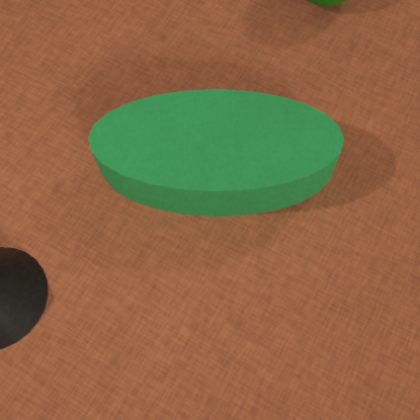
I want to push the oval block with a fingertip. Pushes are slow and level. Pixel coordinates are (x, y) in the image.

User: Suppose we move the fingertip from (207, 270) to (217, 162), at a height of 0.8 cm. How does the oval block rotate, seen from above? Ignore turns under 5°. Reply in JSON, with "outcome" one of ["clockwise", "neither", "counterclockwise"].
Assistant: {"outcome": "neither"}
